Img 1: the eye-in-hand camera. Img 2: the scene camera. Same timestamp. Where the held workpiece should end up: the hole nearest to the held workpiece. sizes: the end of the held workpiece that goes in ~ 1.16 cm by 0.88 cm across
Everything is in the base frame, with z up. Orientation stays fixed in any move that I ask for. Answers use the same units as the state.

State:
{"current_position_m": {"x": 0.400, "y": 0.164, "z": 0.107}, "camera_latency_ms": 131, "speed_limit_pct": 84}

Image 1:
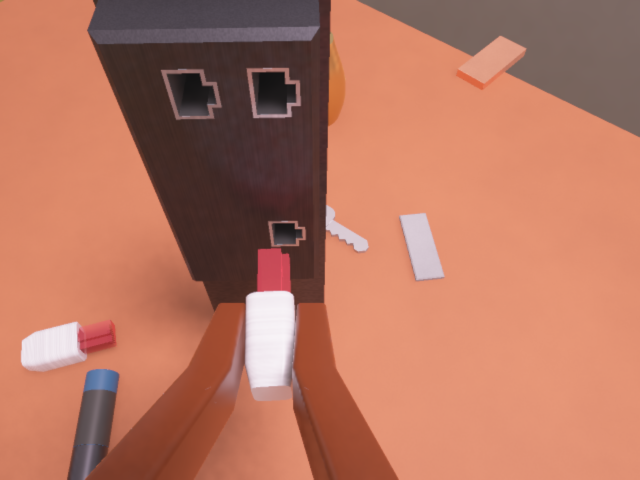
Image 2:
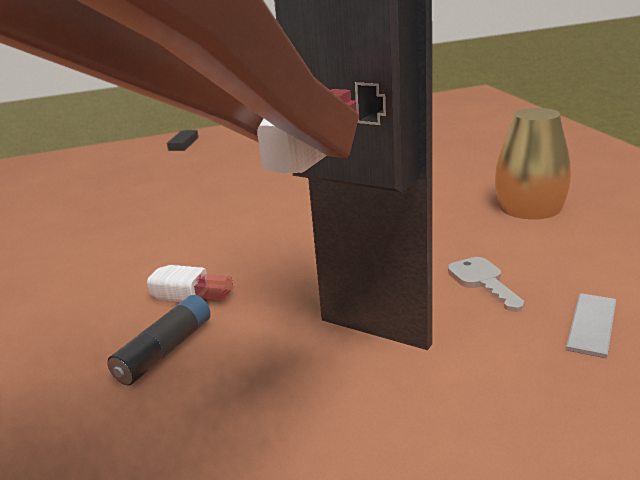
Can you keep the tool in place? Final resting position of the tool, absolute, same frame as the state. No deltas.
{"x": 0.400, "y": 0.164, "z": 0.107}
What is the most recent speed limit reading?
84%
